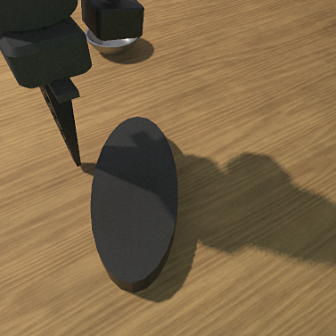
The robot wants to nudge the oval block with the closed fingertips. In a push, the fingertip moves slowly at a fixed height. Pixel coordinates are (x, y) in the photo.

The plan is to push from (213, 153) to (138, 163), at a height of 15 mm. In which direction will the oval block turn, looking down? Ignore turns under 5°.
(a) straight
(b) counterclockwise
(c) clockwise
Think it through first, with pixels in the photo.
In the photo, it goes mostly left.
The center of mass is at (136, 191).
The push's line passes above the center of mass.
Pushing left, above the center of mass, turns it counterclockwise.
Answer: b
